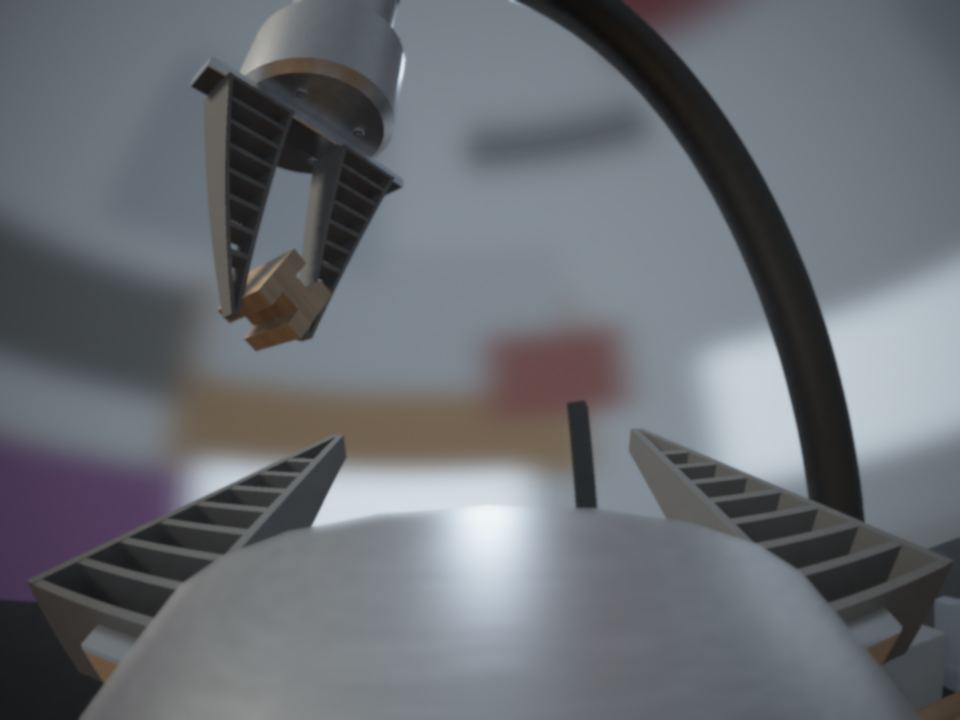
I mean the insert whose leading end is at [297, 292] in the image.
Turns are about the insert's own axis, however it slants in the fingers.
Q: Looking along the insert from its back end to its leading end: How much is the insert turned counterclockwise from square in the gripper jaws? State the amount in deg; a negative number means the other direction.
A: 30
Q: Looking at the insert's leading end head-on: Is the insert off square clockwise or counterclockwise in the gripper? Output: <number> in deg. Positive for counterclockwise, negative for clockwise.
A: -30
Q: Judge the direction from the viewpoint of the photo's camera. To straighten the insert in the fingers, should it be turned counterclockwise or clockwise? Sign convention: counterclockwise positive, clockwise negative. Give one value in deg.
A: 30
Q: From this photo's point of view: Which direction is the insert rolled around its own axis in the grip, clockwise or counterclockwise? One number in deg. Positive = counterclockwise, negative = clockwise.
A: -30
